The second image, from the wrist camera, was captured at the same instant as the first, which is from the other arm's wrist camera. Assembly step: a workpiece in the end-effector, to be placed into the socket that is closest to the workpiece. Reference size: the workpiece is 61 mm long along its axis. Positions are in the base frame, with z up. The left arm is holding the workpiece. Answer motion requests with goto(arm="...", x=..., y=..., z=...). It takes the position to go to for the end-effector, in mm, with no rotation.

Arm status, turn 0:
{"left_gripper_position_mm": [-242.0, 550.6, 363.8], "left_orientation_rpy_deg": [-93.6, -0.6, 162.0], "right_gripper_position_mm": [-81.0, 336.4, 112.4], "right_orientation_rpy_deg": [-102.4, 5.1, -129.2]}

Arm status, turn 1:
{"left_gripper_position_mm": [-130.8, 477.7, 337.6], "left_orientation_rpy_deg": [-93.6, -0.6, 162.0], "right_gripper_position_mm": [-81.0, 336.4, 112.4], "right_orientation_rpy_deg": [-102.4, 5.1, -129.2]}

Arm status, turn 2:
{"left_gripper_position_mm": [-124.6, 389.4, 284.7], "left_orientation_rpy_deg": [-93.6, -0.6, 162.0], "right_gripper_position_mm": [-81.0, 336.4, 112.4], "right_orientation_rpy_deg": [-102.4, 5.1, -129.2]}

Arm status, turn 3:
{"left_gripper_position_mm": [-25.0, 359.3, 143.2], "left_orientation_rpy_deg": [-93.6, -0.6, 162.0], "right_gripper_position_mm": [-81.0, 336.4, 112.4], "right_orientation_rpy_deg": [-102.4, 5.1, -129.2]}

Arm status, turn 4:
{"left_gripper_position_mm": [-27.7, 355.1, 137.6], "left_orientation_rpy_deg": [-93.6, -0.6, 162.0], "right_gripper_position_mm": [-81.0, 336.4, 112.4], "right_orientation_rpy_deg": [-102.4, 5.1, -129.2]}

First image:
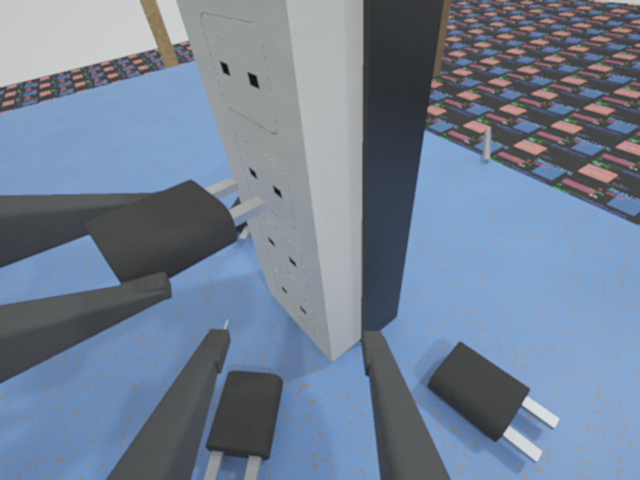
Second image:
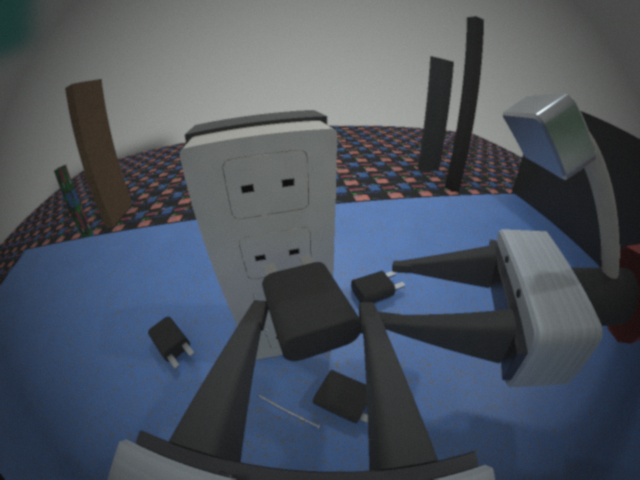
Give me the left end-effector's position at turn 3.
[-25.0, 359.3, 143.2]

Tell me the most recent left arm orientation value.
[-93.6, -0.6, 162.0]

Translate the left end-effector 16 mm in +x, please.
goto(arm="left", x=-11.7, y=355.1, z=137.6)
